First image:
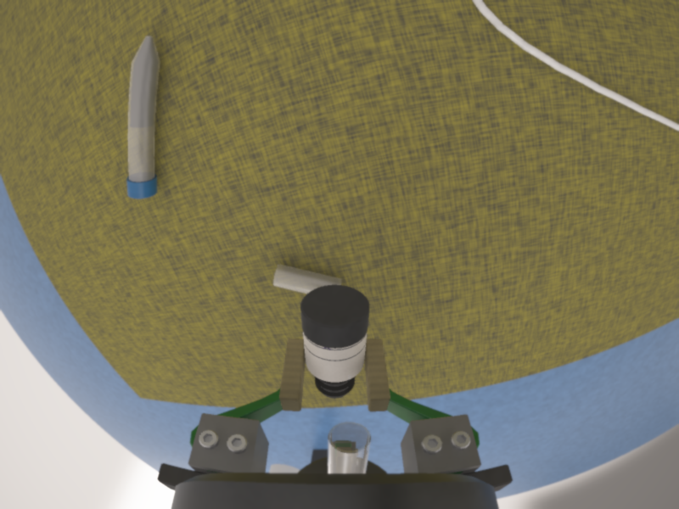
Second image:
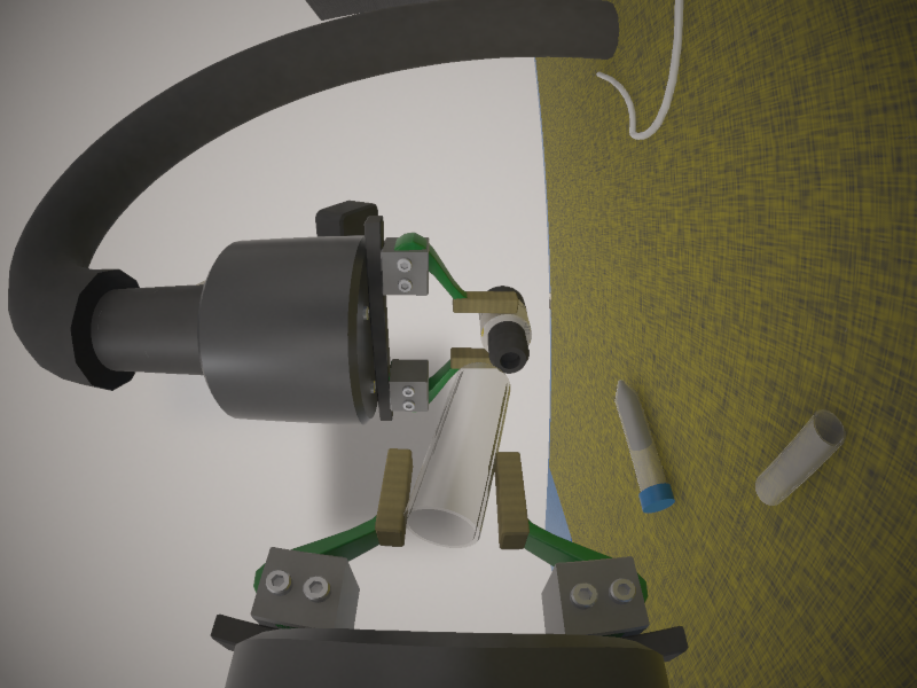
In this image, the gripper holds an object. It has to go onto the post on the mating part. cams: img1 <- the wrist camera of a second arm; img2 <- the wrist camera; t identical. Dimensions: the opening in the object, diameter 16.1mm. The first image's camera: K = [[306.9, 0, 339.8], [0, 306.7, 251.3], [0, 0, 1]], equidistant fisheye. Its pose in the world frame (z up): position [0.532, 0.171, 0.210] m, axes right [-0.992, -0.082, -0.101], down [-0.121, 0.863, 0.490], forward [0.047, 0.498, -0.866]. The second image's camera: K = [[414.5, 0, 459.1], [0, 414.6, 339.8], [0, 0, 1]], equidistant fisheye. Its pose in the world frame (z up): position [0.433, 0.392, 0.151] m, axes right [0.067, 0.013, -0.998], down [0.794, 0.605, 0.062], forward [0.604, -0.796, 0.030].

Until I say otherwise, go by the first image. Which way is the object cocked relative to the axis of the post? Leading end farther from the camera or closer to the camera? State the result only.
farther

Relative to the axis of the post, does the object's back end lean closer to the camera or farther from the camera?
closer

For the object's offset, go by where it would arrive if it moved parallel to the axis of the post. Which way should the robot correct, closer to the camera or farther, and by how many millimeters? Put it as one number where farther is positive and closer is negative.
+11.4 mm

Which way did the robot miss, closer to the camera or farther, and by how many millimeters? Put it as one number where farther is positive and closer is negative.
-11.4 mm
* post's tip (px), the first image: (334, 386)
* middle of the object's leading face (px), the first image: (349, 436)
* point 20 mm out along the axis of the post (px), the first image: (334, 411)
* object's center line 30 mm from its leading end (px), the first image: (346, 472)
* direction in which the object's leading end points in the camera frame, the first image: [0.03, -0.96, -0.29]
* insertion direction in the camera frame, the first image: [0.01, -0.88, -0.48]
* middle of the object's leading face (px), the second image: (482, 385)
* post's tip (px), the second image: (510, 360)
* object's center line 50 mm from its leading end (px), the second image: (444, 517)
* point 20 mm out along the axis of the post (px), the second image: (515, 395)
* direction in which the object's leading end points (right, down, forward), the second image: [0.22, -0.54, 0.81]
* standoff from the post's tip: 22.6 mm
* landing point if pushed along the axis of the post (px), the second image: (480, 345)
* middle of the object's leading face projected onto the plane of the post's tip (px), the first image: (351, 410)

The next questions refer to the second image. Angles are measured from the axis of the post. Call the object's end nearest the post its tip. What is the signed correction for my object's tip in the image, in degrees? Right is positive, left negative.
-12°

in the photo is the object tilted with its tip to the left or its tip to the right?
right

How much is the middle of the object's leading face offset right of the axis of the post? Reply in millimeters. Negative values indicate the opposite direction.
-10.4

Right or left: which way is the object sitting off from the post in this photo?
left
